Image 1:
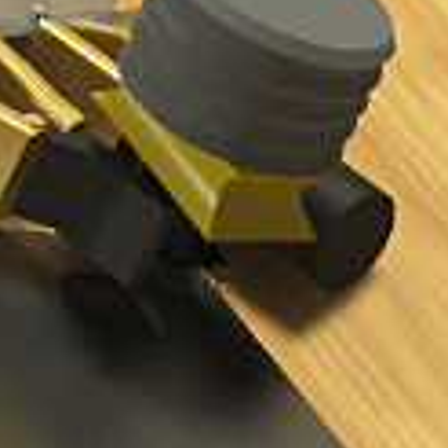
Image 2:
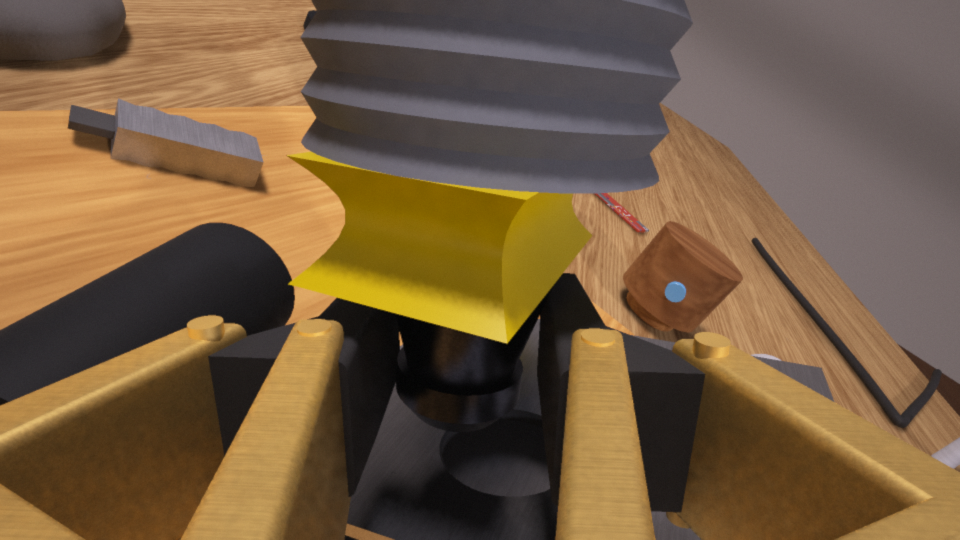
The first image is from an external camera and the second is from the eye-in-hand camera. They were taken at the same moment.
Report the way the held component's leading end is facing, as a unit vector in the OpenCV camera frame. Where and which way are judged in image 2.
[-0.10, 0.93, 0.34]
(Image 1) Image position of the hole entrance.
(111, 306)
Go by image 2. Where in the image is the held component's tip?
(456, 404)
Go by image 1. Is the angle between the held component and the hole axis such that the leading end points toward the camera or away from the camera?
away
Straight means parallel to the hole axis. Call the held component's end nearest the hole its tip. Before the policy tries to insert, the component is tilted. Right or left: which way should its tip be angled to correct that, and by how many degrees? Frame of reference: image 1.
Left, 2 degrees
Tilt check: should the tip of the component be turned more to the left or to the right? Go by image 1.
left
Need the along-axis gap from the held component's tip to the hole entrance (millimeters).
9.7
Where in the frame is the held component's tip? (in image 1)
(152, 268)
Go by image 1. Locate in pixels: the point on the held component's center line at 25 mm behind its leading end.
(191, 186)
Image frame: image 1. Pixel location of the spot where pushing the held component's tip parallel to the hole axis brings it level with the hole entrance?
(135, 299)
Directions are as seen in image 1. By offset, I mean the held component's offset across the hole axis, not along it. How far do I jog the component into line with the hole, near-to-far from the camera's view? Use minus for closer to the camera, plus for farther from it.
-9.6 mm
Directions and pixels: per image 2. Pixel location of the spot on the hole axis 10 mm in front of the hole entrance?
(509, 405)
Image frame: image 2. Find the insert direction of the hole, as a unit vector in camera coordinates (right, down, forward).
[-0.02, 0.94, 0.34]
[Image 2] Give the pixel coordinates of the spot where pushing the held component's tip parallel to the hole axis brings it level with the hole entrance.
(455, 445)
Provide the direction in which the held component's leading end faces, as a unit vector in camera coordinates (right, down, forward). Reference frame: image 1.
[-0.36, 0.83, 0.42]
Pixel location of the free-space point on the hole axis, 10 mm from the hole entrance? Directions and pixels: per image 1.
(128, 273)
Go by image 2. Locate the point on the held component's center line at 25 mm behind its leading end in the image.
(468, 288)
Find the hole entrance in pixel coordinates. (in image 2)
(507, 447)
